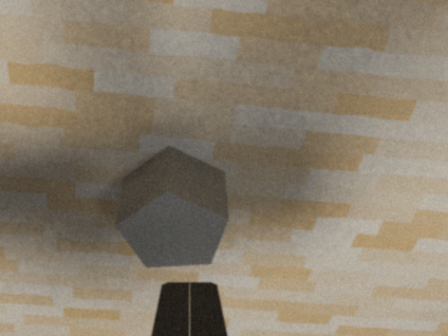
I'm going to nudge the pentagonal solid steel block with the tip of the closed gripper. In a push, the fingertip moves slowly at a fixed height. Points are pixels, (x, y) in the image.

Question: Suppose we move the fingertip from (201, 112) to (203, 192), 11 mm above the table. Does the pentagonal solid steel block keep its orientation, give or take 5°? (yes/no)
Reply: no
